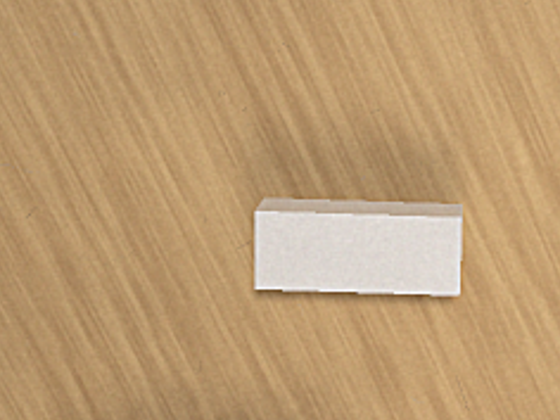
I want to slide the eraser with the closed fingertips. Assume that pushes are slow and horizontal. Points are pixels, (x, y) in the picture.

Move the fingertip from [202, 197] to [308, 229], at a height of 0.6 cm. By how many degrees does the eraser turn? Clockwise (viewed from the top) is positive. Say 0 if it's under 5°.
0
